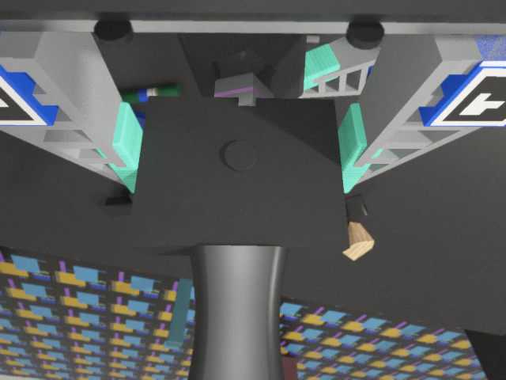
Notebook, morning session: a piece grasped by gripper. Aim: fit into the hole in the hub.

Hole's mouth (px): [242, 75]
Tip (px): [242, 92]
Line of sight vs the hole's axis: 48 degrees
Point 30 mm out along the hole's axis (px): [243, 150]
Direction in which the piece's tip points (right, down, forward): [0.01, -0.94, 0.35]
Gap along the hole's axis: 5.6 mm
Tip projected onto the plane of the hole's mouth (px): [242, 79]
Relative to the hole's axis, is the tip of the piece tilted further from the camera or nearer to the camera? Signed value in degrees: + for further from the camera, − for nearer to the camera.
-2
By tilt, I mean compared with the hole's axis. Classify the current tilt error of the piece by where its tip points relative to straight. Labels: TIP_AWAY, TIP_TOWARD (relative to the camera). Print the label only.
TIP_TOWARD
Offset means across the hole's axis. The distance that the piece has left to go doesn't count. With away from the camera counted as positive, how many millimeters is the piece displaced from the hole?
2.2 mm
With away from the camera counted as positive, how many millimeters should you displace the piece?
-2.2 mm
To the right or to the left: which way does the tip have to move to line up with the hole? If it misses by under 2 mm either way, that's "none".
none
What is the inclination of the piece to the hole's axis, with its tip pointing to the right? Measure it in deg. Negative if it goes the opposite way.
1
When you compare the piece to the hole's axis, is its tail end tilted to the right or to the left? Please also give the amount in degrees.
1 degree left
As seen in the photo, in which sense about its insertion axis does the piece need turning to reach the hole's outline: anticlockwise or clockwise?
anticlockwise
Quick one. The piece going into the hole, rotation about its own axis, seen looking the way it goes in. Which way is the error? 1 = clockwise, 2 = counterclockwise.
1
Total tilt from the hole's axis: 2 degrees
